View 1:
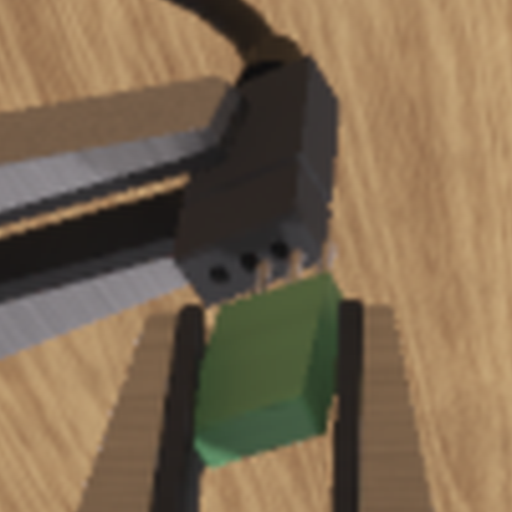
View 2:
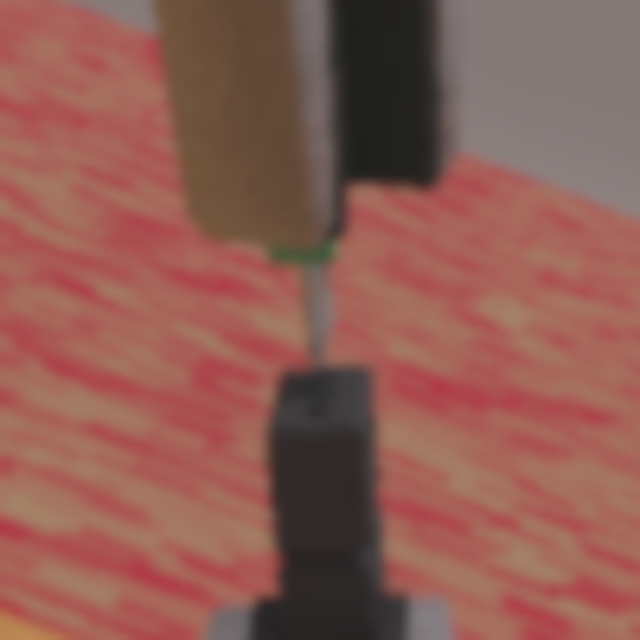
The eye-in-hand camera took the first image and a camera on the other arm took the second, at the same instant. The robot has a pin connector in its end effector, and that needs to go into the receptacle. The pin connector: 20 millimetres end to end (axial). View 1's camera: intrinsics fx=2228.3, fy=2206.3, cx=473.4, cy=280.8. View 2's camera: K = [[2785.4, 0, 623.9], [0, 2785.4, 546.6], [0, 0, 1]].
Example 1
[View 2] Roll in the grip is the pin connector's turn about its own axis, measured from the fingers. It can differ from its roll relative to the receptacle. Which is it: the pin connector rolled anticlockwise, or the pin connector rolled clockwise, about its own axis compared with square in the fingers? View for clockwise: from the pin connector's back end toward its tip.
Anticlockwise

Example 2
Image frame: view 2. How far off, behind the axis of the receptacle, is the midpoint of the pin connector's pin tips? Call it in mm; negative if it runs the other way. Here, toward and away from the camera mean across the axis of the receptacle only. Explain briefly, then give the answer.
View 2: tip at (322, 341), receptacle at (319, 394)
View 1: tip at (297, 255), receptacle at (249, 263)
Let g be the gap along the axis, d the offset away from view 2's camera, and s the offset to the right in view 2
s ≈ 0.3 mm
In view 2 it looks 2.9 mm out along the axis: 0.94 g + 0.33 d = 2.9
In view 1 it looks 3.3 mm across the axis (right is positive): 0.76 d + 0.65 s = 3.3
Solving: g = 1.7 mm, d = 4.1 mm
Answer: +4.1

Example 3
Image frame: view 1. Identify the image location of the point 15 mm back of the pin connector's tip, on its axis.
(266, 385)

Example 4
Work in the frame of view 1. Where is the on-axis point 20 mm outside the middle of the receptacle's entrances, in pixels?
(225, 438)

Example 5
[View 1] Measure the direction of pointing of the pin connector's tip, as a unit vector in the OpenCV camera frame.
[0.07, -0.59, 0.81]

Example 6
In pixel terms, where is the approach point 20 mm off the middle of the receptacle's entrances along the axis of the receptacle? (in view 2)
(292, 23)

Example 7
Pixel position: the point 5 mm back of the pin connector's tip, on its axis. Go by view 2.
(312, 255)

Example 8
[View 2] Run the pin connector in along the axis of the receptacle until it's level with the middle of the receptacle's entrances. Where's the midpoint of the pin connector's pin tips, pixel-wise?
(324, 369)

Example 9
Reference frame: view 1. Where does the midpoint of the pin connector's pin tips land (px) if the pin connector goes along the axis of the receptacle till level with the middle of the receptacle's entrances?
(298, 242)
